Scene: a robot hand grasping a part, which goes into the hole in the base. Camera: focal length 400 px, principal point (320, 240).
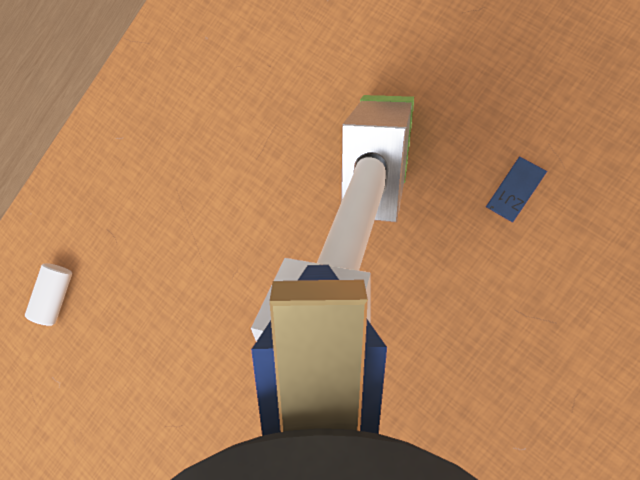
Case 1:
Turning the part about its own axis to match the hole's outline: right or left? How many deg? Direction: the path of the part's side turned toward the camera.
0 deg

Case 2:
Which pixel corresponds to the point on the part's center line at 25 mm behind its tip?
(358, 209)

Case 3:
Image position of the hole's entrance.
(370, 176)

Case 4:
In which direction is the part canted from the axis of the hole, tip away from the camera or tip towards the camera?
Towards

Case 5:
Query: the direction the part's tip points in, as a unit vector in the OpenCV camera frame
[0.29, -0.70, 0.65]

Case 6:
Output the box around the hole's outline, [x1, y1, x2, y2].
[354, 153, 386, 197]

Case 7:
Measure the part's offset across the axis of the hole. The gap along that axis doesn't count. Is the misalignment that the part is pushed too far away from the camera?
No

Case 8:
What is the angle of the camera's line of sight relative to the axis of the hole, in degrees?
22

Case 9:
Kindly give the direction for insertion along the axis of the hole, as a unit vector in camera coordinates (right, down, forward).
[0.24, -0.48, 0.84]

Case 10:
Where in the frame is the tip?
(370, 176)

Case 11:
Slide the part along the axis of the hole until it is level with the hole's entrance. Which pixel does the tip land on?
(372, 170)

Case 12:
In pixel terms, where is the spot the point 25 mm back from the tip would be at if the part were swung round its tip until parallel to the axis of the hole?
(363, 196)
